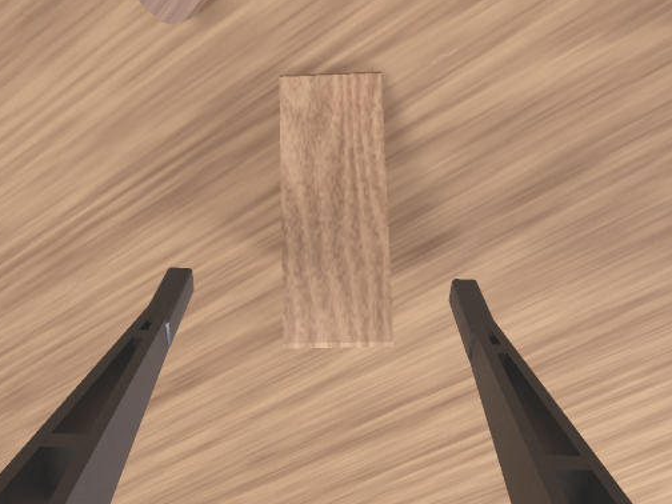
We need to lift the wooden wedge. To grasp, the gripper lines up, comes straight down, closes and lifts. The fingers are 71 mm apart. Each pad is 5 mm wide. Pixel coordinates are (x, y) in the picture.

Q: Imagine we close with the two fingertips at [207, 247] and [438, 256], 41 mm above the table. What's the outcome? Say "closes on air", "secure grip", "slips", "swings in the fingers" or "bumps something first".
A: closes on air
